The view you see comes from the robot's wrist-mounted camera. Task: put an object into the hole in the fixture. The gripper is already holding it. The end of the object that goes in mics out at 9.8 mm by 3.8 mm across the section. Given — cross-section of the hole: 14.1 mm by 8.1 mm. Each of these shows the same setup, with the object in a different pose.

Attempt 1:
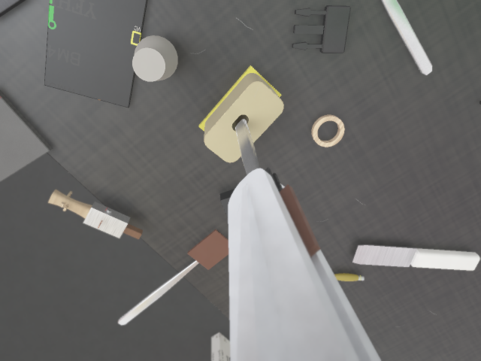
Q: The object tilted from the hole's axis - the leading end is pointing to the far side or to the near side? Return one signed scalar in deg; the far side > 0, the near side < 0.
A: 0
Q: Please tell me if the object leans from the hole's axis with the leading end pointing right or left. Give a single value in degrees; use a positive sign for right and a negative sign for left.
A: 0
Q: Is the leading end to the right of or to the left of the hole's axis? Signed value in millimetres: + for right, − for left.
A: 0
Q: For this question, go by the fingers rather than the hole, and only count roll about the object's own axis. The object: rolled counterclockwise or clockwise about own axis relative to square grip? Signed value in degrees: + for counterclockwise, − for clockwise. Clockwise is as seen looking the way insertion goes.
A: 0
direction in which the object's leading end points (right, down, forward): [-0.08, -0.44, 0.89]

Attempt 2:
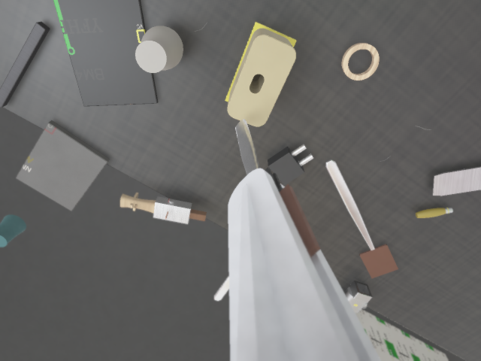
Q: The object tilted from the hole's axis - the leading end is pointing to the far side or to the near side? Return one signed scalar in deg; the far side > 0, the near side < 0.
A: +4
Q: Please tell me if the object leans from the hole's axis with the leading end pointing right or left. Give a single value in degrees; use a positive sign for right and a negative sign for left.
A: -6
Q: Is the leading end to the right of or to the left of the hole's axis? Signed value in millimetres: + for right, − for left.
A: -11
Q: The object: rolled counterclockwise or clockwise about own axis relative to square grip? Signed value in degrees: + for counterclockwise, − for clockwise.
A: 0
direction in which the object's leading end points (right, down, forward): [-0.08, -0.44, 0.89]

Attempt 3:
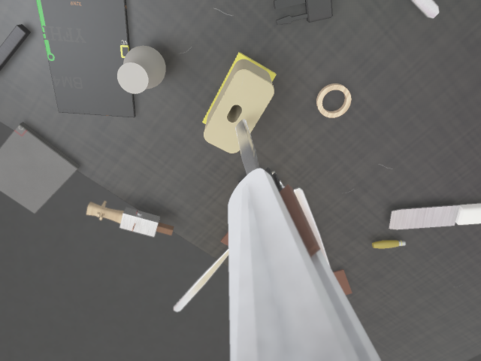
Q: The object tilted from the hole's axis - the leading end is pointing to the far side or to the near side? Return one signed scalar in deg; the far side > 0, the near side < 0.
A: +4
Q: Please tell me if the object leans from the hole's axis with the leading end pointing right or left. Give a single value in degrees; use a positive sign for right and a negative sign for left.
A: -4
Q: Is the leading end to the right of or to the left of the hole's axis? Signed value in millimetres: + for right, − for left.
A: +4
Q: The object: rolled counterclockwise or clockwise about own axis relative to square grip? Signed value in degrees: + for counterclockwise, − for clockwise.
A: 0
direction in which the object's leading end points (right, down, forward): [-0.08, -0.44, 0.89]
